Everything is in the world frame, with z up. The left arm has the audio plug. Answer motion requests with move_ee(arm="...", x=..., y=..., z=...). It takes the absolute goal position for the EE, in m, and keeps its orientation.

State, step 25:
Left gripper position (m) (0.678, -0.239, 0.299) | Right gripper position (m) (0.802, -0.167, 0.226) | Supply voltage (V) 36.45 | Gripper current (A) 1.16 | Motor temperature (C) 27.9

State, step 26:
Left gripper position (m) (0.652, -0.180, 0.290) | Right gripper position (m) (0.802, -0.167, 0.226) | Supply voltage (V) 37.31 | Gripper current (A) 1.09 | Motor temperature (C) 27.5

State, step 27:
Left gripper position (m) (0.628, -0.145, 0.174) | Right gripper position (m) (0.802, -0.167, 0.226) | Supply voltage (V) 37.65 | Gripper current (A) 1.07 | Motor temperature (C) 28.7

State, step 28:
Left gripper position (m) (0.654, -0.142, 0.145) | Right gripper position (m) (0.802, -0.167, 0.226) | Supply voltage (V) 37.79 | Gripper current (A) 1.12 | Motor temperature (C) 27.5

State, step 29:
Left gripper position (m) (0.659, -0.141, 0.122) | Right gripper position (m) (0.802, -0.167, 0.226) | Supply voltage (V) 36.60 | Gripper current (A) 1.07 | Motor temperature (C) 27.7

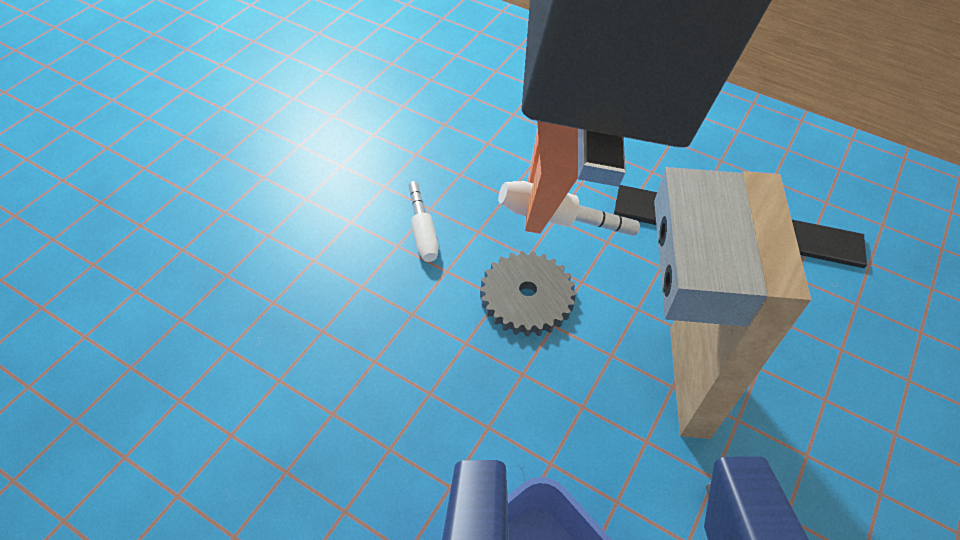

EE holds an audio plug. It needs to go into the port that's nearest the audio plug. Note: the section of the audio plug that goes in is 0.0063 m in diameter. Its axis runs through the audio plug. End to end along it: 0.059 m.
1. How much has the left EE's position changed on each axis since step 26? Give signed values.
(0.007, 0.039, -0.168)
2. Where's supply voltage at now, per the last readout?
36.60 V
